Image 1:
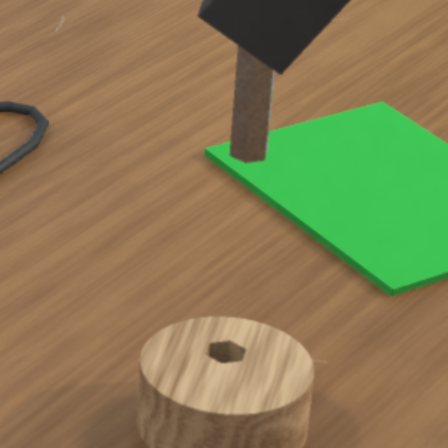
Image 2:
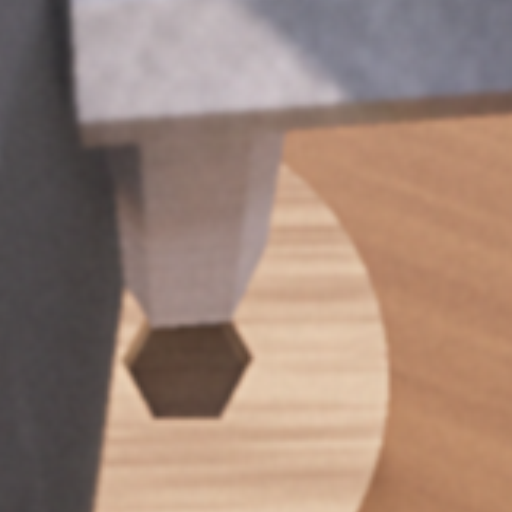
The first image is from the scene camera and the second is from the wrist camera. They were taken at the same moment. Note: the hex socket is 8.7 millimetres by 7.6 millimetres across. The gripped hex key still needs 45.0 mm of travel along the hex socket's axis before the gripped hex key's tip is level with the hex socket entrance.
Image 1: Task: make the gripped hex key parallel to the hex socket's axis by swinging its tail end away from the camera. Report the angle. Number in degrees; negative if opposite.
0
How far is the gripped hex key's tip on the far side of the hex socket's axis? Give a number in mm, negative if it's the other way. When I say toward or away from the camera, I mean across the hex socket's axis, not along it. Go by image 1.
-0.4
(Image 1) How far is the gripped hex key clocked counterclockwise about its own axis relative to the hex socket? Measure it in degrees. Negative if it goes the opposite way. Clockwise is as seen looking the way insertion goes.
4
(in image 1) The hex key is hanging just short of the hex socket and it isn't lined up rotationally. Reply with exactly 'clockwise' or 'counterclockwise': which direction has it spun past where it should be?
counterclockwise
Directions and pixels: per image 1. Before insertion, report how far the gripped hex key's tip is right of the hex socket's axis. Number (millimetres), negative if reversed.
1.0
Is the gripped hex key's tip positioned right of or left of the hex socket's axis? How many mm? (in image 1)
right, 1.0 mm
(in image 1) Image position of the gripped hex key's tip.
(248, 155)
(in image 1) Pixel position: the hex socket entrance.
(225, 351)
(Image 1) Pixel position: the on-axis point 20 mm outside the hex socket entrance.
(233, 266)
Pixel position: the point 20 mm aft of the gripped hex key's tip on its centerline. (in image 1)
(256, 59)
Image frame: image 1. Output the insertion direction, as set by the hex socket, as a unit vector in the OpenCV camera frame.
[-0.05, 0.87, 0.49]
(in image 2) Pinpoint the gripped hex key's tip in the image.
(187, 254)
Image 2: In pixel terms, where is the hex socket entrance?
(187, 359)
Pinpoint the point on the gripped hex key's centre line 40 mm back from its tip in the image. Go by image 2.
(191, 57)
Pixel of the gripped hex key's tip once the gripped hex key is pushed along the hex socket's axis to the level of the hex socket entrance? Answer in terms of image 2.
(183, 376)
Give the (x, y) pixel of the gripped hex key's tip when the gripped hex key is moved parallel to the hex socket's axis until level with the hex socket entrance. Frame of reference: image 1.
(231, 353)
